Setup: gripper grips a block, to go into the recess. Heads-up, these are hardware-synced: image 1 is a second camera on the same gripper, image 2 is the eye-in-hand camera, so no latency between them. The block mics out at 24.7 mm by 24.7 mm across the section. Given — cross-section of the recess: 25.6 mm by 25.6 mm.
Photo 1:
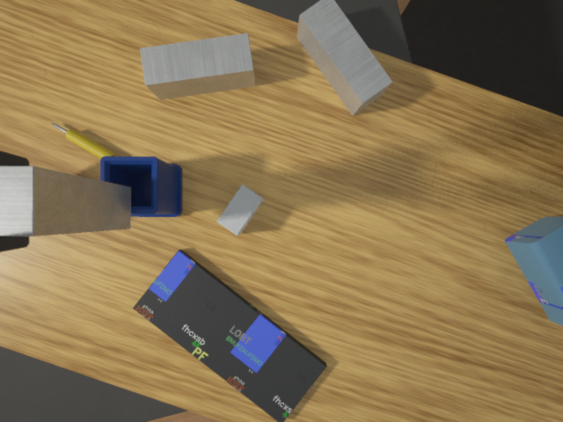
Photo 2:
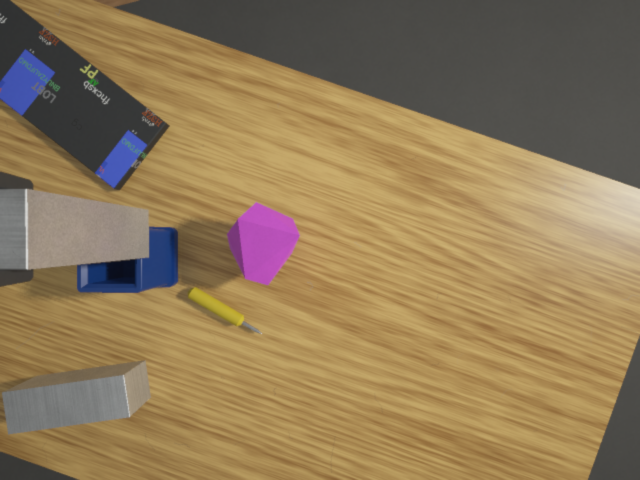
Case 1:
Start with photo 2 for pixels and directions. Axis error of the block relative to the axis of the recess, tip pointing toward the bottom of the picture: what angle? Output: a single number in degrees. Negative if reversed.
0
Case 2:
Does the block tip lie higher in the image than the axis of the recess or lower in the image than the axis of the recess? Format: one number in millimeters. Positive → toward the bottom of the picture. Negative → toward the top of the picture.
-13.7
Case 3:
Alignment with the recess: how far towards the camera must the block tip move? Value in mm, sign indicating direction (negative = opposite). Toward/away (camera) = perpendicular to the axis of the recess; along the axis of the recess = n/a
-10.4
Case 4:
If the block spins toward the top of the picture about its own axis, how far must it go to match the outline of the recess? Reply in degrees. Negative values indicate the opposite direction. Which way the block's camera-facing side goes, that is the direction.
0
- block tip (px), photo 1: (110, 208)
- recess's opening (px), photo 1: (128, 185)
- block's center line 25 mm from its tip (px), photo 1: (83, 206)
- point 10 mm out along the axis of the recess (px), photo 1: (120, 183)
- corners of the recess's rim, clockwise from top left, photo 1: (107, 163), (150, 163), (150, 206), (107, 206)
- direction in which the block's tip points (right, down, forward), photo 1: [-0.02, 0.01, 1.00]
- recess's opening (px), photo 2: (108, 260)
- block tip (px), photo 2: (125, 233)
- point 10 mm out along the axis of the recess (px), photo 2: (96, 261)
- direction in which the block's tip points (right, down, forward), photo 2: [0.02, -0.01, 1.00]
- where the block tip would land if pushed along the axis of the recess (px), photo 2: (127, 233)
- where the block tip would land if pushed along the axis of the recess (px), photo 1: (111, 208)
